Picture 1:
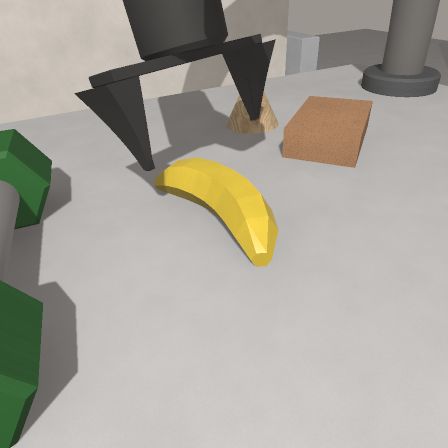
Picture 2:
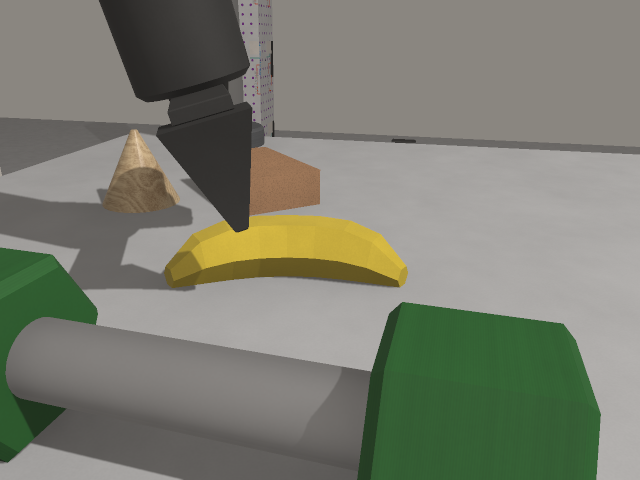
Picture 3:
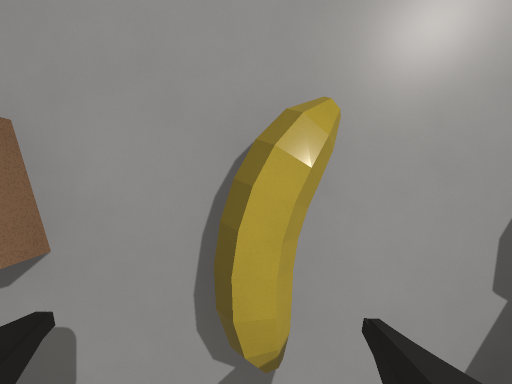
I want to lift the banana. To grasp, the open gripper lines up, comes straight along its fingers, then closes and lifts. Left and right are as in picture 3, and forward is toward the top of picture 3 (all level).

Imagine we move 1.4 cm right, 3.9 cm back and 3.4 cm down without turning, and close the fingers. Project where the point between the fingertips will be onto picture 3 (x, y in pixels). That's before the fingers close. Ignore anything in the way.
[253, 371]

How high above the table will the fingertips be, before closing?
0.3 cm

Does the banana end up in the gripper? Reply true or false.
false
